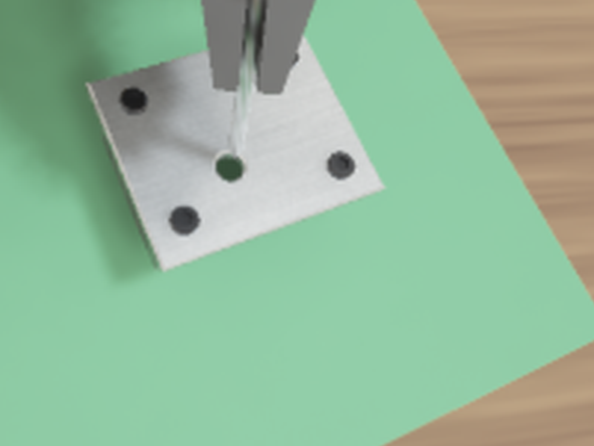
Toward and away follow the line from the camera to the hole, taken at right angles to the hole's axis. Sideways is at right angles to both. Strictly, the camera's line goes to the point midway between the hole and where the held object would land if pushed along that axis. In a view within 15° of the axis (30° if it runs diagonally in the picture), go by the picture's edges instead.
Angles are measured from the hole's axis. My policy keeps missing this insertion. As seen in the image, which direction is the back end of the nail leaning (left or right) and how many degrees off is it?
Left, 9 degrees

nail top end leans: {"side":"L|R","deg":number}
{"side":"L","deg":9}
